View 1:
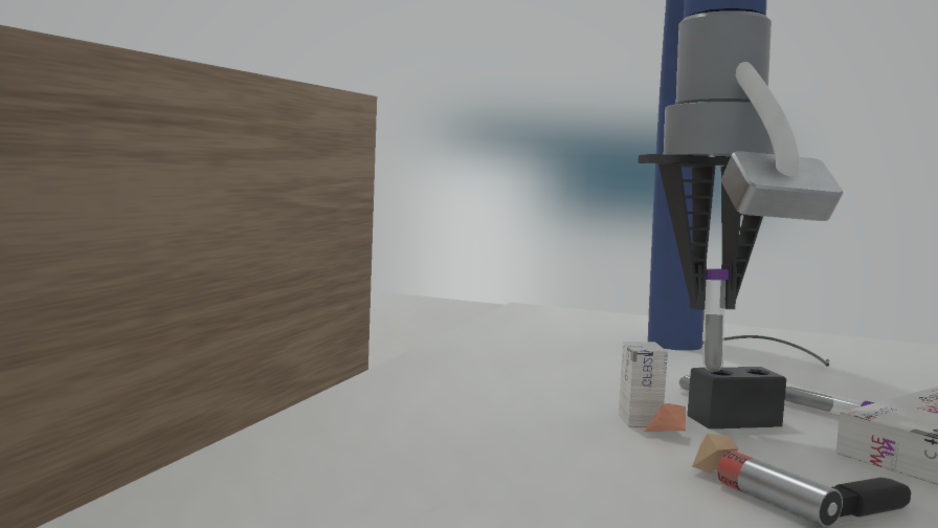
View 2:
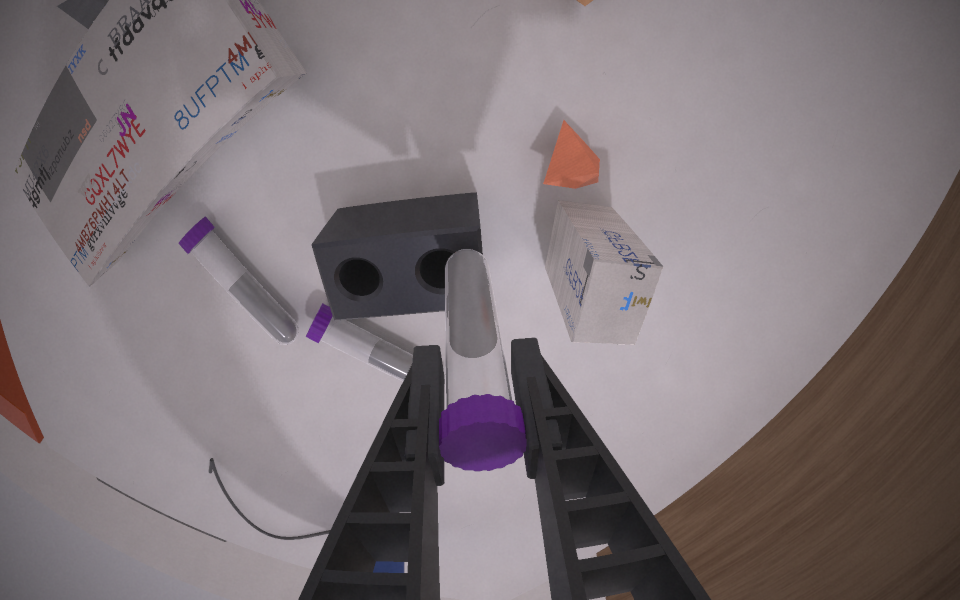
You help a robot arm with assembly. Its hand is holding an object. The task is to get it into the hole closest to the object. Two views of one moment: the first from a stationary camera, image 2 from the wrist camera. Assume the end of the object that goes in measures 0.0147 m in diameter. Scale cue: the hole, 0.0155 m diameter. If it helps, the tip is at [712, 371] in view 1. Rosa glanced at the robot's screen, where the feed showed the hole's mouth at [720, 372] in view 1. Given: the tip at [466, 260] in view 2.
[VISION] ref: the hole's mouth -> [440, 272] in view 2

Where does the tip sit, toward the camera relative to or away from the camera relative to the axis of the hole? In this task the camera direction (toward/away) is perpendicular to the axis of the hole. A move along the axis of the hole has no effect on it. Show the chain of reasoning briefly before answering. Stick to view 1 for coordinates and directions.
View 1: tip at [712, 371], hole at [720, 372]
View 2: tip at [466, 260], hole at [440, 272]
Let g be the gap along the axis, d the offset away from view 1's camera, and s the offset to the right in view 1
s ≈ -5.8 mm
In view 1 it looks -0.1 mm out along the axis: 0.98 g + 0.22 d = -0.1
In view 2 it looks -4.8 mm out along the axis: 0.48 g + 0.83 d - 0.28 s = -4.8
Solving: g = 1.9 mm, d = -8.8 mm
=> toward

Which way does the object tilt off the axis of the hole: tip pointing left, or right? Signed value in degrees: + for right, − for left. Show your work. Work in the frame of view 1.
Tip at [712, 371]
50 mm back along its center line: [714, 304]
If it were straight, that would be at [718, 304]
The difference has a component of 3.7 px left
At about 1.42 px/mm, that's 3.7 / 1.42 = 2.6 mm
Its rear end leans asin(2.6 / 50) = 3° that way, so its tip points right
=> 3

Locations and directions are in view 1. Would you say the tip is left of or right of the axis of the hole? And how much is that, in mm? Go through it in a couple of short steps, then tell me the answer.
Tip at [712, 371], hole at [720, 372]
Gap along the axis ≈ 1.9 mm
Pushed straight in, it lands at [712, 374]
Its miss has a component of 8.1 px left
Scale that way ≈ 1.4 px/mm
Offset = 8.1 / 1.4 = 5.8 mm
=> left, 5.8 mm

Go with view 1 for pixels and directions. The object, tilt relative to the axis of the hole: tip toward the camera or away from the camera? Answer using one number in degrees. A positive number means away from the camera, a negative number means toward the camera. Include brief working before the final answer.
If it were straight, the object would be seen about 77° from end-on
It's seen about 79° from end-on
Its rear end leans 79 - 77 = 2° away from the camera, so its tip points toward the camera
=> -2
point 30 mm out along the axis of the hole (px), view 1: [724, 333]
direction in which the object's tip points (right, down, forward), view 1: [0.00, 1.00, 0.08]
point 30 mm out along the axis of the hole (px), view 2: [436, 321]
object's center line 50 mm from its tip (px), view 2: [475, 362]
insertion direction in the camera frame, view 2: [-0.04, -0.55, 0.83]
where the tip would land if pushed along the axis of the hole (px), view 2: [466, 257]

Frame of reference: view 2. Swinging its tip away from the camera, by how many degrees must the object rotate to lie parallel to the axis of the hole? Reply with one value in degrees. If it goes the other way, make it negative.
3

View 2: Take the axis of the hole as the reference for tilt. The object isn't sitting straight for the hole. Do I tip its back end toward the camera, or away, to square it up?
Toward
